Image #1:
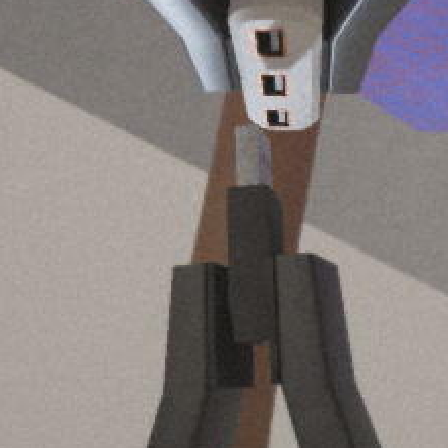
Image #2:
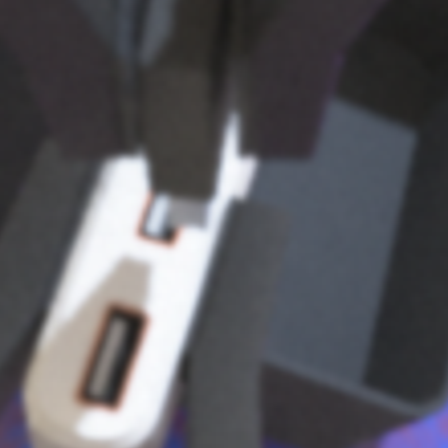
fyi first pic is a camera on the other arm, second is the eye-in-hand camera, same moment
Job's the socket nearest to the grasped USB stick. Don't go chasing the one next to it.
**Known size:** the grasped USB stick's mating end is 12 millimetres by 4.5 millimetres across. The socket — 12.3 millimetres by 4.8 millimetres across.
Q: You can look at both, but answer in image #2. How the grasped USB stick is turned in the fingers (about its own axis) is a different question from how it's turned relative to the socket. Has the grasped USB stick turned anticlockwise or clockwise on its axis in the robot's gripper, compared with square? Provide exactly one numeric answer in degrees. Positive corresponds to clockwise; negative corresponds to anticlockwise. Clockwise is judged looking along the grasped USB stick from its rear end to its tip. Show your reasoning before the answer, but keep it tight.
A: Across its tip, its midline runs from (177, 181) to (215, 186)
Square in the fingers, that would run from (177, 184) to (216, 184)
So it's rolled about 9° clockwise
Answer: 9

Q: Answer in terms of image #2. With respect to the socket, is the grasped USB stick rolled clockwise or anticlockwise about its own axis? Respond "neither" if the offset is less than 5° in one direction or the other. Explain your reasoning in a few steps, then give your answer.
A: Across its tip, its midline runs from (177, 181) to (215, 186)
Matched to the socket, that would run from (178, 179) to (215, 189)
So it's rolled about 8° anticlockwise
Answer: anticlockwise

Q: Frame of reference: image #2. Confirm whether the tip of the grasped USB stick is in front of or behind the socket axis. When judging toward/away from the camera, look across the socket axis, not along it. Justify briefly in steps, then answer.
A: Image #2: tip at (196, 184), socket at (170, 197)
Image #1: tip at (253, 133), socket at (273, 85)
Let g be the gap along the axis, d the offset away from image #2's camera, and s the offset to the right in image #2
s ≈ 3.0 mm
In image #2 it looks 1.8 mm out along the axis: 0.41 g + 0.91 d - 0.02 s = 1.8
In image #1 it looks 9.4 mm out along the axis: 0.94 g + 0.33 d + 0.09 s = 9.4
Solving: g = 10.7 mm, d = -2.8 mm
Answer: in front

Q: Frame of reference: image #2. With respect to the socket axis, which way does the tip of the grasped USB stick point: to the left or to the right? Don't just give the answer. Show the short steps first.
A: Tip at (196, 184)
30 mm back along its center line: (187, 55)
If it were straight, that would be at (209, 60)
The difference has a component of 22.4 px to the left
At about 9.93 px/mm, that's 22.4 / 9.93 = 2.3 mm
Its rear end leans asin(2.3 / 30) = 4° that way, so its tip points to the right
Answer: right

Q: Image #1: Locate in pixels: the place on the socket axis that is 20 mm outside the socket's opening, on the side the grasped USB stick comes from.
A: (270, 183)

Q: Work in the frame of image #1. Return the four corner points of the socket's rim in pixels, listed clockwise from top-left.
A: (260, 74), (285, 74), (286, 96), (263, 95)

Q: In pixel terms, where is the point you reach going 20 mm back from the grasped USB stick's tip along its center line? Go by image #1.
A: (256, 236)

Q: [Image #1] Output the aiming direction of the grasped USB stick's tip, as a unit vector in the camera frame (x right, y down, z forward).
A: [-0.05, -0.94, 0.33]

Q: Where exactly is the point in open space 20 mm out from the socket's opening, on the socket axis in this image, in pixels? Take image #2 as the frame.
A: (175, 125)

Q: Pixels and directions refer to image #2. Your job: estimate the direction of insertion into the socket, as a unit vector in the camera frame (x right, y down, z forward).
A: [-0.05, 0.41, 0.91]

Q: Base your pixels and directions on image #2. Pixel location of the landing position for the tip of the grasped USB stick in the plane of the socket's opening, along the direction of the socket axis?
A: (192, 220)

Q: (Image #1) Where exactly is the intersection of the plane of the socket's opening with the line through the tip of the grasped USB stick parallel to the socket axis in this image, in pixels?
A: (255, 81)

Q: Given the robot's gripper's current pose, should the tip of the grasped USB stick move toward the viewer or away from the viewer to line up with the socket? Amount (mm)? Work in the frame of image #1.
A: 1.8 mm away

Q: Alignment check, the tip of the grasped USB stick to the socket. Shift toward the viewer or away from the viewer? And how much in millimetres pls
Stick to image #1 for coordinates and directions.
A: 1.8 mm away

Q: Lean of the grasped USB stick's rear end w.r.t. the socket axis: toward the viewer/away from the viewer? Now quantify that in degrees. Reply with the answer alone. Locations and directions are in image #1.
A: 0°
